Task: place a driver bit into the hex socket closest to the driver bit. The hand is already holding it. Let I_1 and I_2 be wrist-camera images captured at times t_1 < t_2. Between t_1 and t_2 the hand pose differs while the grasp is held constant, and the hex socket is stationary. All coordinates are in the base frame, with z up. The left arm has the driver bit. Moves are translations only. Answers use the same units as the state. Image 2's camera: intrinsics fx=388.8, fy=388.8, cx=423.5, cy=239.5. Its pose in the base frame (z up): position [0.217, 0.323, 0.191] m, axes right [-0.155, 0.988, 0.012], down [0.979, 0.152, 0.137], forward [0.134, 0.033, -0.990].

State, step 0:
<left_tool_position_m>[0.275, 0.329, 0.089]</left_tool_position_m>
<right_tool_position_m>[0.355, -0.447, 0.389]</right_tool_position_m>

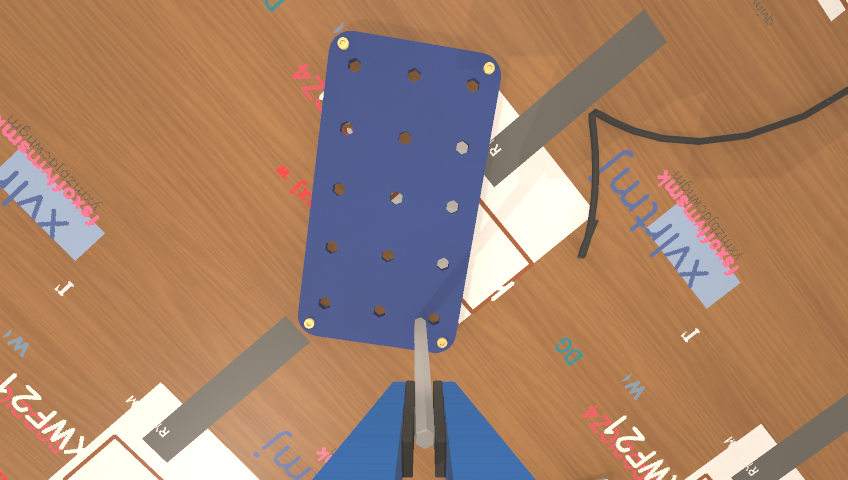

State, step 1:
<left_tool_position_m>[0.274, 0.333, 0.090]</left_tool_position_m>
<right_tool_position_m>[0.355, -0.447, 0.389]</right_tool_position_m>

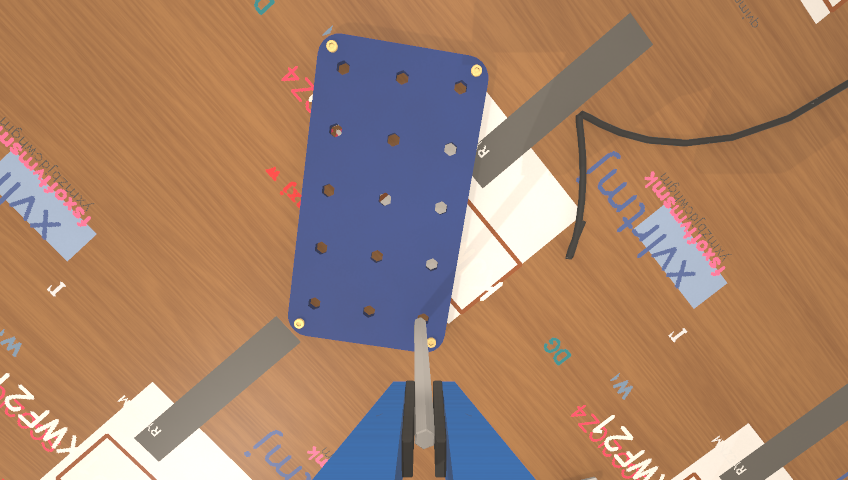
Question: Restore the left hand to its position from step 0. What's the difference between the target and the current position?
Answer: [0.001, -0.004, -0.001]
